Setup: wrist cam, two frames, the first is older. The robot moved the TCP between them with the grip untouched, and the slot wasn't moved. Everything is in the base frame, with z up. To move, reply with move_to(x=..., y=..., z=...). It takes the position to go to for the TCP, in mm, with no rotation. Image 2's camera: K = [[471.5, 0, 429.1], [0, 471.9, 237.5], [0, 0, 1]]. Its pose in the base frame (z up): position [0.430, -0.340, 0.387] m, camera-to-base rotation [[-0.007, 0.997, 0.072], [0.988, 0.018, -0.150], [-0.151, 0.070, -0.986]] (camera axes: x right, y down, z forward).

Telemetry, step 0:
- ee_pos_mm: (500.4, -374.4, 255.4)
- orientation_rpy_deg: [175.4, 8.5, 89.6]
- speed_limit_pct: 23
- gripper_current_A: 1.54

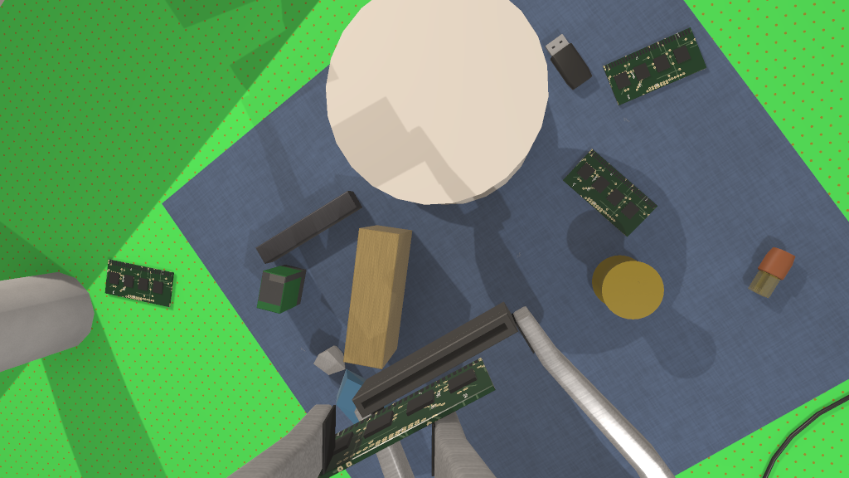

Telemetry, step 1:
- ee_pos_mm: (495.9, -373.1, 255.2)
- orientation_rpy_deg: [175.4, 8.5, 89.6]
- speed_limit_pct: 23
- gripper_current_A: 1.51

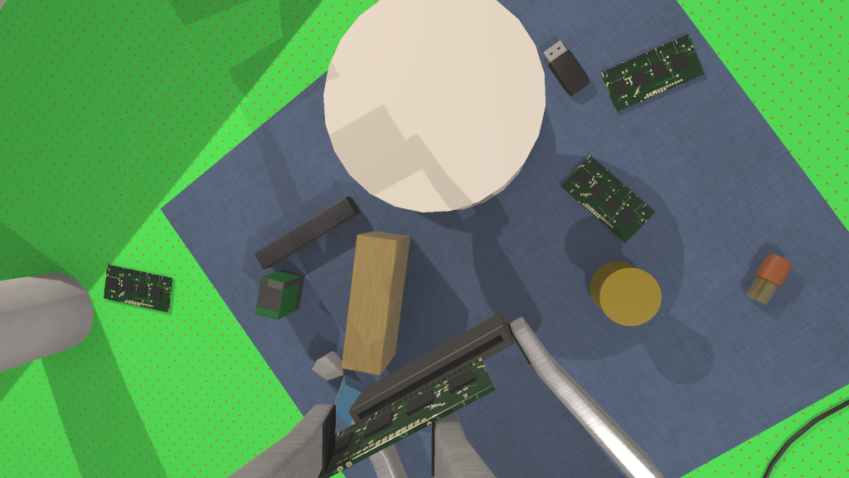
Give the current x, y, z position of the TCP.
(495.9, -373.1, 255.2)
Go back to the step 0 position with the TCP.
move_to(x=500.4, y=-374.4, z=255.4)
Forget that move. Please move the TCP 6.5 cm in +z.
move_to(x=495.9, y=-373.1, z=320.2)
